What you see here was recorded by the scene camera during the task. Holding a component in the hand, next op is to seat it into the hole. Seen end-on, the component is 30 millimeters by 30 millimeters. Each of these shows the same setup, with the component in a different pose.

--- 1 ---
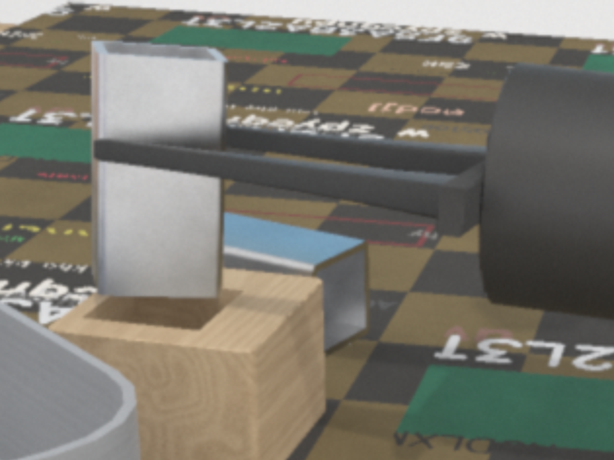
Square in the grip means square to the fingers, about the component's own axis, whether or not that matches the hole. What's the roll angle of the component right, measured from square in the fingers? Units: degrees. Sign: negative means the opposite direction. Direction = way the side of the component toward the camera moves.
28
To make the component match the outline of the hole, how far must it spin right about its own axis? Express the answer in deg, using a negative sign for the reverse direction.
-28
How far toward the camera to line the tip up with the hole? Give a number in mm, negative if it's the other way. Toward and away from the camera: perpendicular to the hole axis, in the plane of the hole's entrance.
3.3
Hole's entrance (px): (164, 303)

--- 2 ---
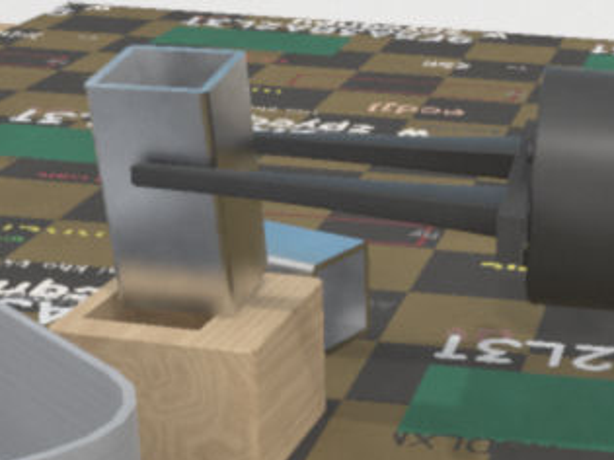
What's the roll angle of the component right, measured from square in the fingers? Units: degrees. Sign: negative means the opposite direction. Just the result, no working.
-6
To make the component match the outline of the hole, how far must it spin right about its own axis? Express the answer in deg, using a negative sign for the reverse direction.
-2
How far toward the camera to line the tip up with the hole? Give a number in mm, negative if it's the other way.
5.4
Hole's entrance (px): (164, 303)

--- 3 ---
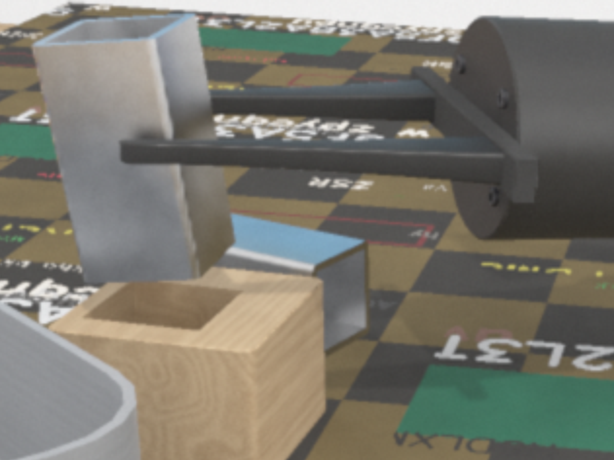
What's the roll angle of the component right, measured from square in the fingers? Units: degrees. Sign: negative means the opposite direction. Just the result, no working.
-29
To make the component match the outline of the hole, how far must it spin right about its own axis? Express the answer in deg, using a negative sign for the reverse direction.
-3
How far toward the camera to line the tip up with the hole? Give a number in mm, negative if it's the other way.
0.0
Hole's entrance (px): (164, 303)

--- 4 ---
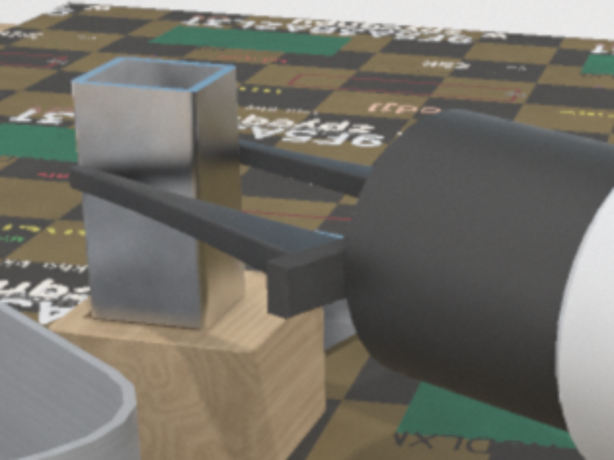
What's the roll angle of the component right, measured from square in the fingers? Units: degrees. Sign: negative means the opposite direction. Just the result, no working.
28
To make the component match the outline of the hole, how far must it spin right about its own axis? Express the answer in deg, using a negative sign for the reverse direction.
-2
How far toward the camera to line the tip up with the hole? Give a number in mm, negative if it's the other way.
-3.5
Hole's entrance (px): (164, 303)

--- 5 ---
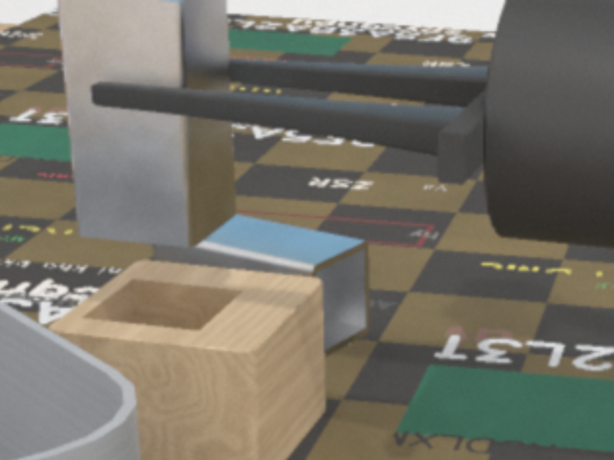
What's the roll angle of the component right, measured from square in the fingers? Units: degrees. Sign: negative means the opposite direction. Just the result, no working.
0
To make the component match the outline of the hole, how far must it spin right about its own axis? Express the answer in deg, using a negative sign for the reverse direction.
0
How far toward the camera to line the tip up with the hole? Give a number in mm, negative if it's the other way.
0.0
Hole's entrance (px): (164, 303)

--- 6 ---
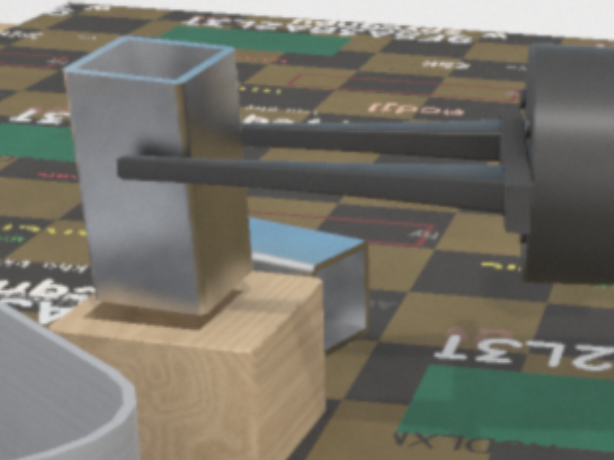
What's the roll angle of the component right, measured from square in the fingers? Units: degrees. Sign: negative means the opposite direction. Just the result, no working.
-18
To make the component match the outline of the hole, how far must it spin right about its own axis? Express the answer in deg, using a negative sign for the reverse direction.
4
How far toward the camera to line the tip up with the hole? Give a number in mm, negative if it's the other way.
-1.1
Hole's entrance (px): (164, 303)

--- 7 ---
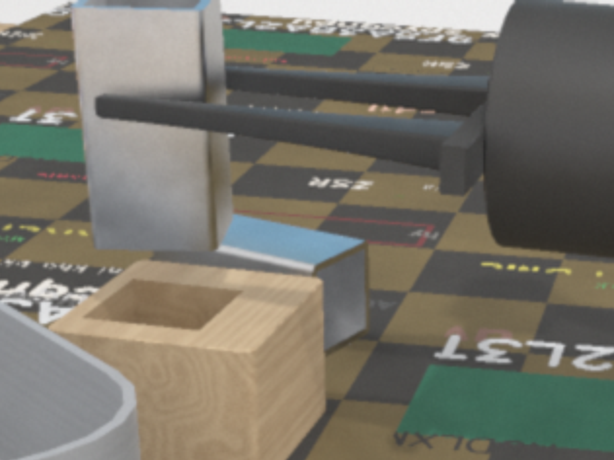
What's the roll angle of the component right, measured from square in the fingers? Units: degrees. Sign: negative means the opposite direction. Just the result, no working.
13
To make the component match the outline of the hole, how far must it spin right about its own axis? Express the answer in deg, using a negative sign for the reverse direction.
-13
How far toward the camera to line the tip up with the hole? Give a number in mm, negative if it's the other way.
4.5
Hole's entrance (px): (164, 303)

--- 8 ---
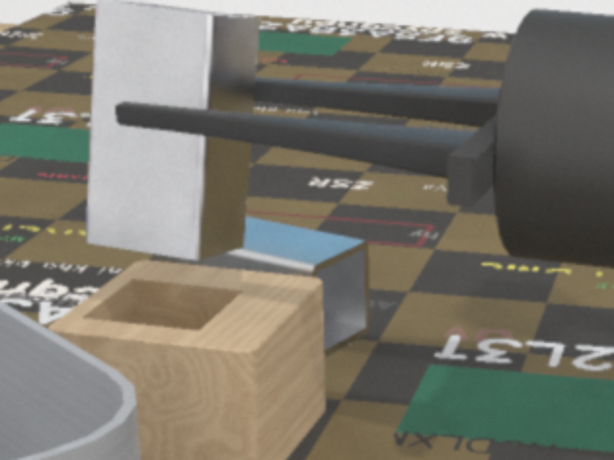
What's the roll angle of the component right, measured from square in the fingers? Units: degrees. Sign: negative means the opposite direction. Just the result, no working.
0
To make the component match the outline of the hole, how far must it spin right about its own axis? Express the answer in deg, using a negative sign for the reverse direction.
2
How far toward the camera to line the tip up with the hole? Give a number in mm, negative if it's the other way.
1.3
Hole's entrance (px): (164, 303)
